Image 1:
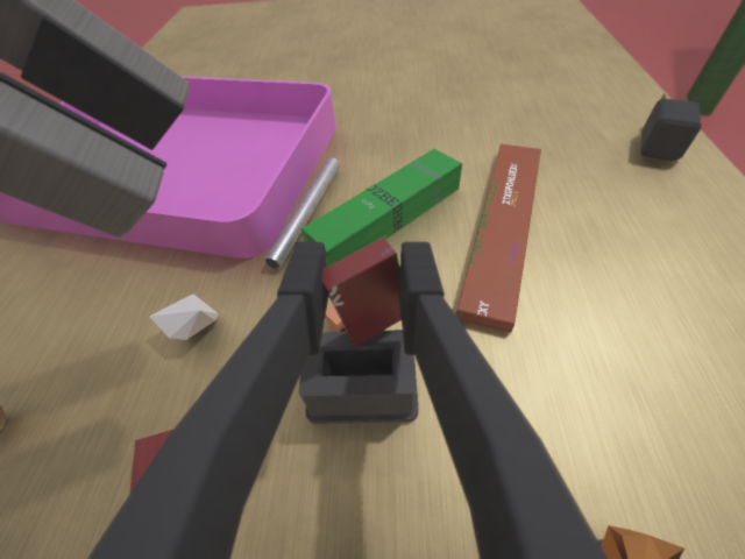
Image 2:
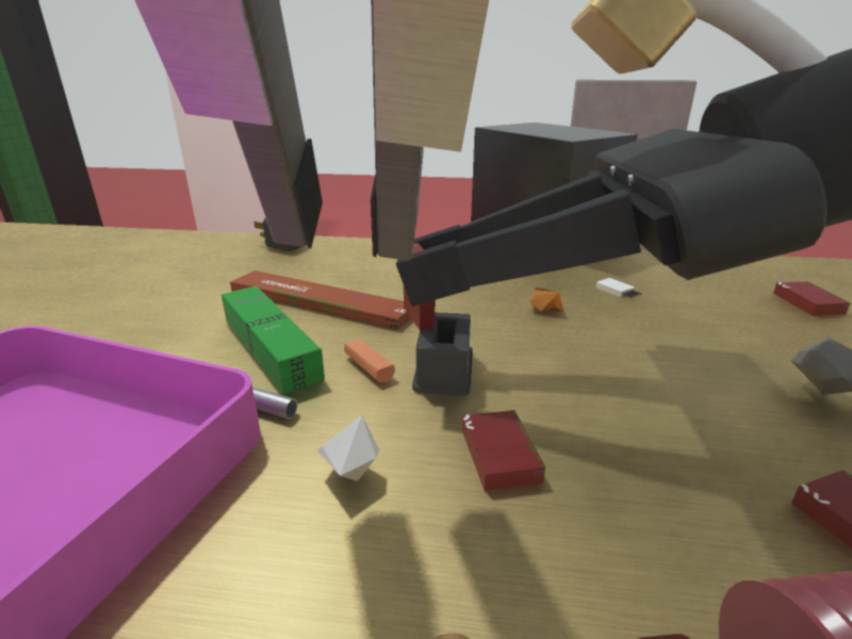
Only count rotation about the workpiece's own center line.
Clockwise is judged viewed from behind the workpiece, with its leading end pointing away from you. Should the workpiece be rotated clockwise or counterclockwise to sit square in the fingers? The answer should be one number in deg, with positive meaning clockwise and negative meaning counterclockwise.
28
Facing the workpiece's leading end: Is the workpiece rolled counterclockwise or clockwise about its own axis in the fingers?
Clockwise
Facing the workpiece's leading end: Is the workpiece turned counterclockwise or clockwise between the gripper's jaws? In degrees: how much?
Clockwise, 28°
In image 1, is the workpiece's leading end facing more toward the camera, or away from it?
Away
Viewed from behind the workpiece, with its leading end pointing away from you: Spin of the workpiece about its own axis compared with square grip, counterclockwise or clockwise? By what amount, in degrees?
Counterclockwise, 28°
